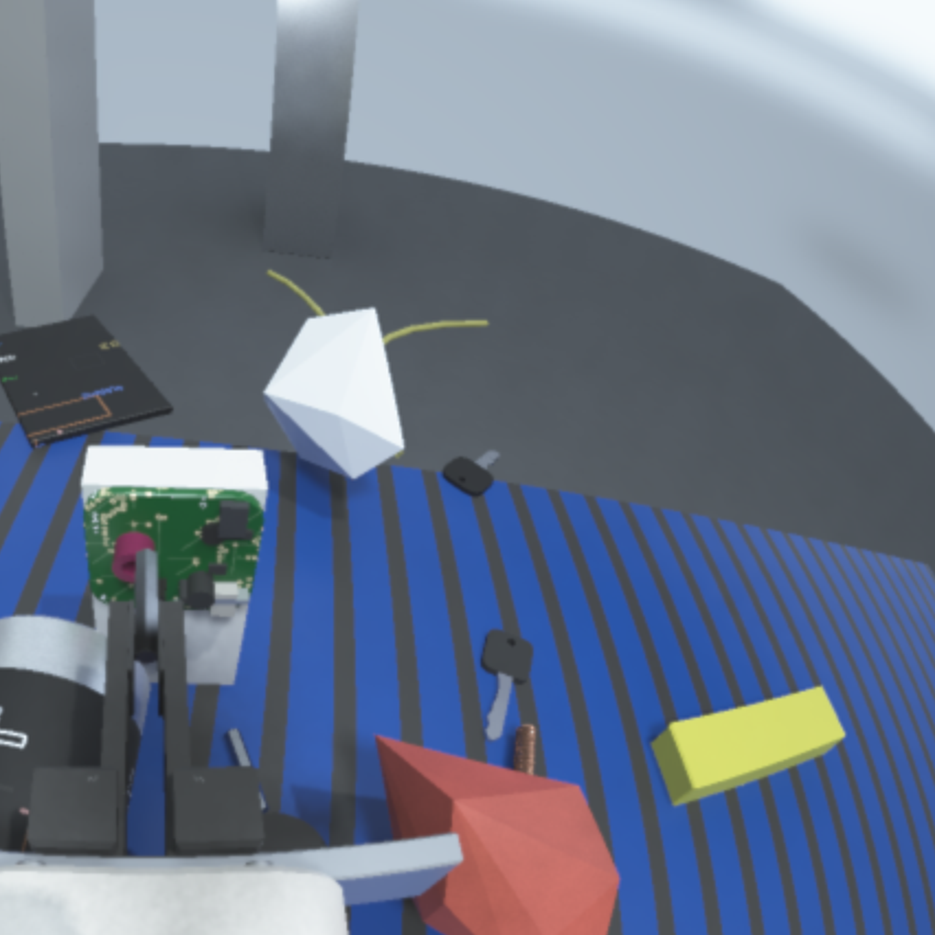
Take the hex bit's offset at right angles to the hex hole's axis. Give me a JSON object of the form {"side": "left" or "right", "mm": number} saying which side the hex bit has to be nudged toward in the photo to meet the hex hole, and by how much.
{"side": "left", "mm": 3.2}
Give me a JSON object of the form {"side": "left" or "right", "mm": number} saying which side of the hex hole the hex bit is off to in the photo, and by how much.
{"side": "right", "mm": 3.2}
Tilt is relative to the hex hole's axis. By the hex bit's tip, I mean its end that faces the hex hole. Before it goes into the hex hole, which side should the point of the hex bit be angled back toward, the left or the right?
It should be angled back toward the right.
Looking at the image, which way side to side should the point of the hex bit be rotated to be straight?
Right
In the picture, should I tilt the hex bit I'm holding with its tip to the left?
No
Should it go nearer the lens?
No
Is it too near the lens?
Yes
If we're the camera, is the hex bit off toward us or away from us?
toward us
